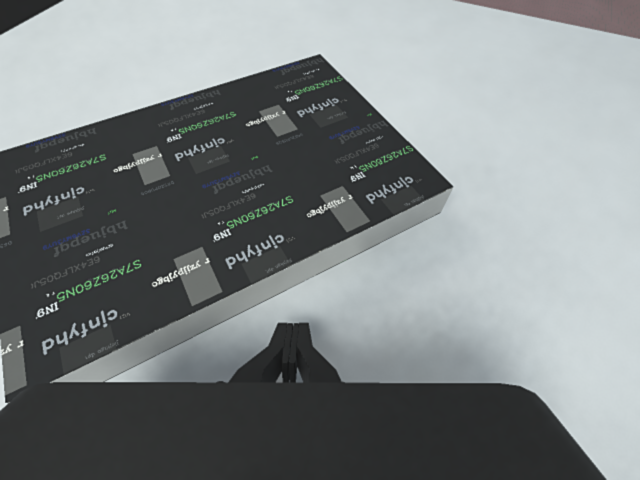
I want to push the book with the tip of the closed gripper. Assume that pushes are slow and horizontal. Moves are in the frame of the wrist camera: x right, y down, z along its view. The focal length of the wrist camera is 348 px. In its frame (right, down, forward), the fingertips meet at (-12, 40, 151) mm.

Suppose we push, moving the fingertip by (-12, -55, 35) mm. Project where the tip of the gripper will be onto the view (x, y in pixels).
(275, 211)

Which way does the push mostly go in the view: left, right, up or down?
up

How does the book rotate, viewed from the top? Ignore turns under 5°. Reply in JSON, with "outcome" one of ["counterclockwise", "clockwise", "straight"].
{"outcome": "counterclockwise"}

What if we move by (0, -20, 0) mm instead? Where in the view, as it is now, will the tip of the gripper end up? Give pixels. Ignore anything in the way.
(293, 286)
